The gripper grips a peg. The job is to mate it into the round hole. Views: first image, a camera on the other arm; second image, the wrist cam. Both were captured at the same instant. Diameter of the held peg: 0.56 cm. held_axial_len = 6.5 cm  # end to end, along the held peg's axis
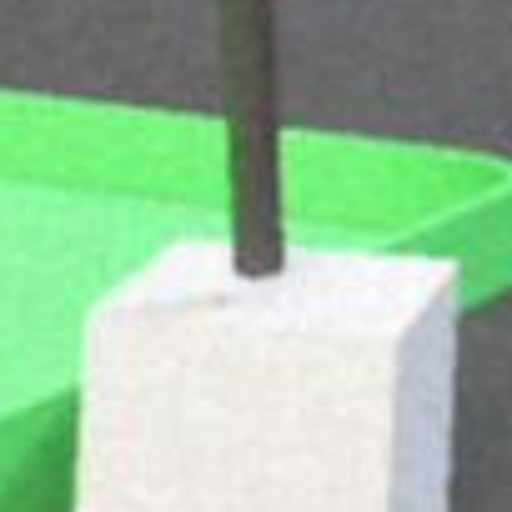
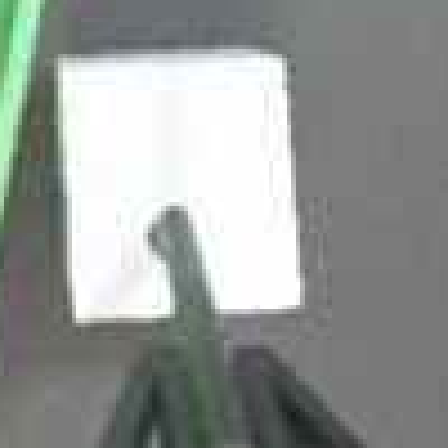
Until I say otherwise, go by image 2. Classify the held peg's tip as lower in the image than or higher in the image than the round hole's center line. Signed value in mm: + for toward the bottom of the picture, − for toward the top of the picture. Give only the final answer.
-2.2
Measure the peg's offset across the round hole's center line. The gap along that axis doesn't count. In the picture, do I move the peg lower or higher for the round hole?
Move it lower in the picture.
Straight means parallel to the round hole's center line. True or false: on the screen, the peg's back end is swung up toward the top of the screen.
False
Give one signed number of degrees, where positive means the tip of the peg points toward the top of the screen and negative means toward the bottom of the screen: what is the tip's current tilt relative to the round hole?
9
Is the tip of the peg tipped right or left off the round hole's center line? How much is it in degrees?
right, 3°
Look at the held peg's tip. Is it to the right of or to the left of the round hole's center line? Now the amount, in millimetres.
right, 0.6 mm
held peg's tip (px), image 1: (259, 269)
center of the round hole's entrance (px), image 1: (245, 300)
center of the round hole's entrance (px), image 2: (168, 237)
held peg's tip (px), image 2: (175, 223)
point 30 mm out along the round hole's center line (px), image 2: (201, 286)
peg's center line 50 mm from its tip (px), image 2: (214, 395)
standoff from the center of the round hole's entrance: 2.6 mm
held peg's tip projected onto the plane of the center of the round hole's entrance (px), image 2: (172, 220)
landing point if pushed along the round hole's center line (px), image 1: (257, 295)
